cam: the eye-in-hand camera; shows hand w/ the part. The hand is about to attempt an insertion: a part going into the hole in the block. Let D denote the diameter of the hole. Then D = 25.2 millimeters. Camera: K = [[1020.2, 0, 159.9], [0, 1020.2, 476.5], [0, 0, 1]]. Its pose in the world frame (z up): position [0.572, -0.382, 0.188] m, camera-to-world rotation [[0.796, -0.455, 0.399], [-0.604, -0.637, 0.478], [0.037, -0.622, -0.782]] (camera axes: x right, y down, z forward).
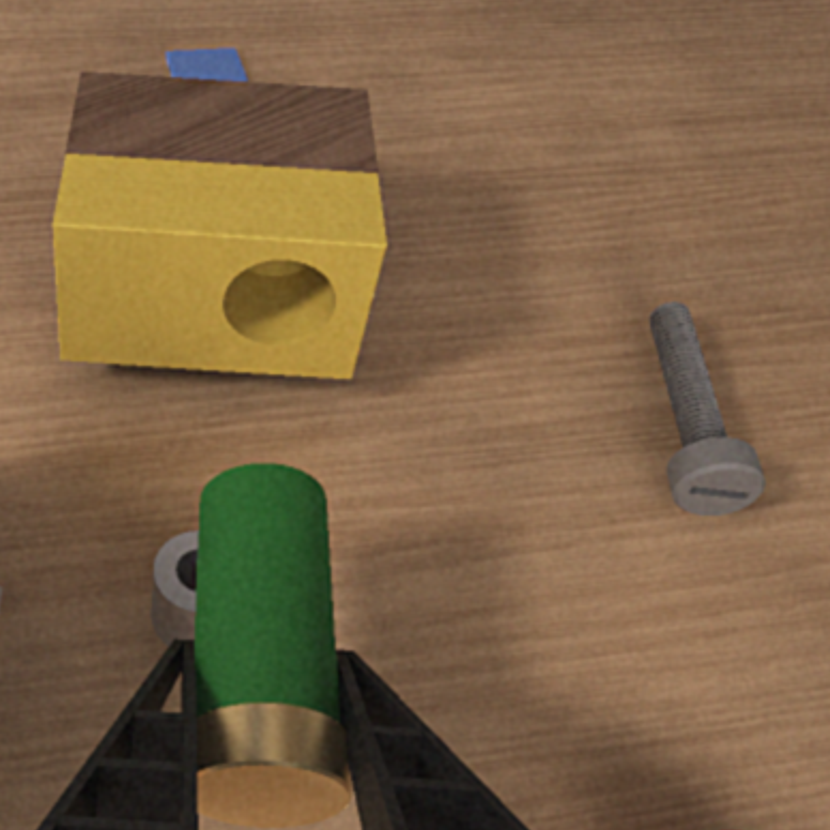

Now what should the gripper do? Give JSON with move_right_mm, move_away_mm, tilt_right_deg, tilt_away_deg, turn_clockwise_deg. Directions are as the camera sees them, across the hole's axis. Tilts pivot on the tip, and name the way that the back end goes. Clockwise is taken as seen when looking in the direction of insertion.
{"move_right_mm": 4.0, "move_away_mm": 6.9, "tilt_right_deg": 0, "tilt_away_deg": 0, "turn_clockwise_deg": 0}
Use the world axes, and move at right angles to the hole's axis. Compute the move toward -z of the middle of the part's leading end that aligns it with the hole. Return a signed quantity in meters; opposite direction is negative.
0.006
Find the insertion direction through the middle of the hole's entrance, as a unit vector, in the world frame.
[0.65, 0.76, 0.00]
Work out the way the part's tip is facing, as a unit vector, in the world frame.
[0.65, 0.76, 0.00]
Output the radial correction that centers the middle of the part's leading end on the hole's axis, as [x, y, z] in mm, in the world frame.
[3.7, -3.1, -6.3]
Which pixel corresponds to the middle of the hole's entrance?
(279, 304)
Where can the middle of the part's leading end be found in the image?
(262, 502)
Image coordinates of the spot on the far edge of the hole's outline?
(279, 344)
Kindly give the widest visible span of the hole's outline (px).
113 px
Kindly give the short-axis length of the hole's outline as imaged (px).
85 px
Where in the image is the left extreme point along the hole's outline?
(222, 306)
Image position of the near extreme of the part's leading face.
(261, 462)
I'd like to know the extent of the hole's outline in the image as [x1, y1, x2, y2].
[222, 259, 335, 344]
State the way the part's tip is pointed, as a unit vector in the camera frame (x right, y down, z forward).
[0.05, -0.78, 0.62]
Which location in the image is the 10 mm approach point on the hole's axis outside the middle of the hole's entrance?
(279, 335)
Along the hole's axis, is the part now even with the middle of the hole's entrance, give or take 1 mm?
No
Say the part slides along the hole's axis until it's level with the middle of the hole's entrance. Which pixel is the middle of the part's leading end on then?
(260, 280)
